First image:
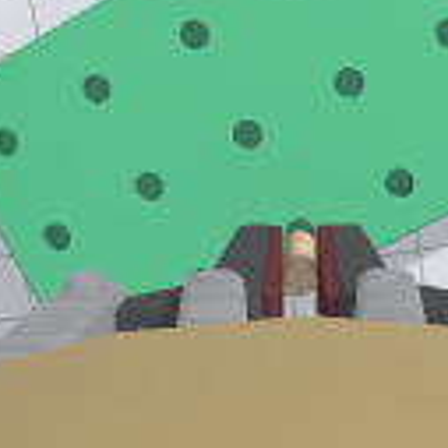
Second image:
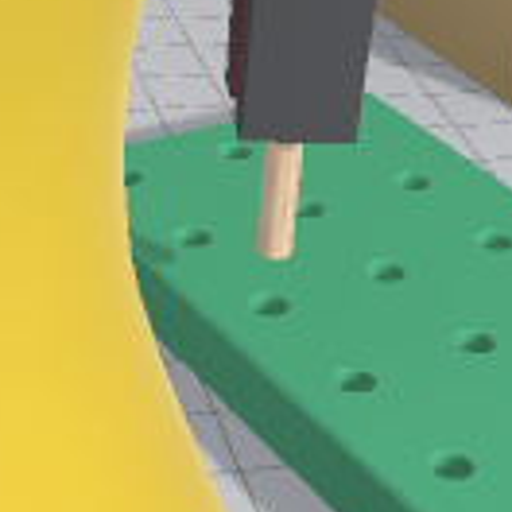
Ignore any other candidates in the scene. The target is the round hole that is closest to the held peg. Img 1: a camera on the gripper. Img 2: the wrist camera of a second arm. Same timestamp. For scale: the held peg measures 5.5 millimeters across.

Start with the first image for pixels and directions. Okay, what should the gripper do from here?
It's lined up and straight, so push it straight in.
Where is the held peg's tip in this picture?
(299, 244)
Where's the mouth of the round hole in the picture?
(299, 233)
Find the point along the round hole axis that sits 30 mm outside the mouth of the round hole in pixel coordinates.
(299, 268)
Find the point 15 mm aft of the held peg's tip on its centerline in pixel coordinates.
(299, 262)
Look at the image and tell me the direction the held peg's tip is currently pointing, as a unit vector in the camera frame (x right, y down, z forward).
[0.02, -0.25, 0.97]
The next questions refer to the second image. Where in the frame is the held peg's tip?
(273, 249)
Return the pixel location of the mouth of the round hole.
(268, 304)
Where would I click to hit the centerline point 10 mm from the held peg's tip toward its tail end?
(279, 192)
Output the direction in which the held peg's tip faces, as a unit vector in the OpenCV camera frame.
[-0.07, 0.82, 0.57]
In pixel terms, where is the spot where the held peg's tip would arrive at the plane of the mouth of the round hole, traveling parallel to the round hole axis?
(268, 304)
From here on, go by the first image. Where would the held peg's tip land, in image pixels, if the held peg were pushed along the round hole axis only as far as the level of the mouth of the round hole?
(299, 234)
